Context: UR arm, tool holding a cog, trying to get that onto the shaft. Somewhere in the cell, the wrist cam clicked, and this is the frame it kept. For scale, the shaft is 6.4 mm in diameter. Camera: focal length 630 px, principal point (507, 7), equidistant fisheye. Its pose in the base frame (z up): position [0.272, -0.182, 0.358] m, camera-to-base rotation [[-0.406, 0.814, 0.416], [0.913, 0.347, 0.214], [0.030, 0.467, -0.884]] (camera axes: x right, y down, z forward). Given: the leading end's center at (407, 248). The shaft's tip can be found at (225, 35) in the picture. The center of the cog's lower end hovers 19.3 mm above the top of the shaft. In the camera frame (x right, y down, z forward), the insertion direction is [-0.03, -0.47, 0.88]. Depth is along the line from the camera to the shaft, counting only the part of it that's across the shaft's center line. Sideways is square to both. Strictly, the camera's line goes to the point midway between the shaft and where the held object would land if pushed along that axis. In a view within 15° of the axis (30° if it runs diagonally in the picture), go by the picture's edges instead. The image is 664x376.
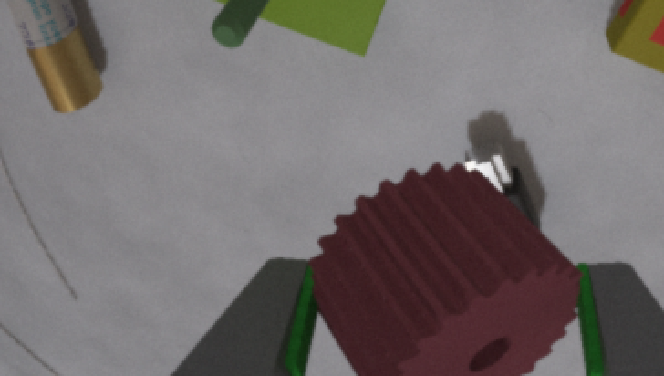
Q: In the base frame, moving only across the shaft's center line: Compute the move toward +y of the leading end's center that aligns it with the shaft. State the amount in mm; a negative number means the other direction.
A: -39.6
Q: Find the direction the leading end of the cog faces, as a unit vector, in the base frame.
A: [0.18, -0.54, -0.82]
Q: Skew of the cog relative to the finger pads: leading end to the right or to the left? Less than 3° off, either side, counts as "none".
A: left
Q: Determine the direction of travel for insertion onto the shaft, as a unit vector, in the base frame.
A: [0.00, 0.00, -1.00]
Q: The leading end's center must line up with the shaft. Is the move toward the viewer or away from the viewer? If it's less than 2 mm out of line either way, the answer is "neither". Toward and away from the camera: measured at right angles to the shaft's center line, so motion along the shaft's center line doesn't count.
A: toward
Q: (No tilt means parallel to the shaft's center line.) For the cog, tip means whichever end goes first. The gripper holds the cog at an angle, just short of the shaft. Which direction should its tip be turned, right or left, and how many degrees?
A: Right, 32 degrees
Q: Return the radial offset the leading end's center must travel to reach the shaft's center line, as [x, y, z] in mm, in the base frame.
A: [-13.9, -39.6, 0.0]
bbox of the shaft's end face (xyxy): [215, 25, 235, 45]
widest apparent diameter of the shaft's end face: 23 px
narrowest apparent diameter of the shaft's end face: 18 px
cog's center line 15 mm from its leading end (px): (457, 314)
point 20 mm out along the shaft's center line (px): (179, 106)
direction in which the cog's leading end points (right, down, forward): [-0.59, -0.42, 0.69]
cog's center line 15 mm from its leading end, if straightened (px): (398, 324)
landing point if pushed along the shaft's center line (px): (416, 169)
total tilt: 35°
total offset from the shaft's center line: 42.0 mm
